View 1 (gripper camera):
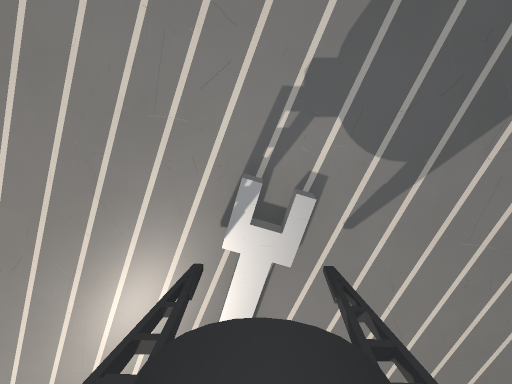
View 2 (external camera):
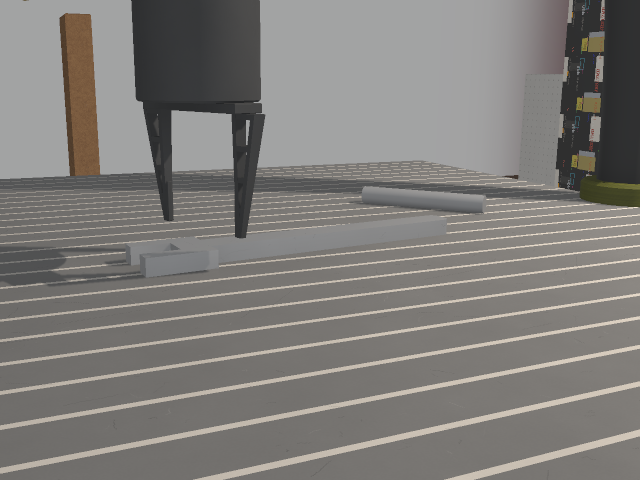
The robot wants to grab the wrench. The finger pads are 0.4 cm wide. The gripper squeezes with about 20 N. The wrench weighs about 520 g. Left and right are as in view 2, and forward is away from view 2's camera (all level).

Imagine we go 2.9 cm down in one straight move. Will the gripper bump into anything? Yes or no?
Yes
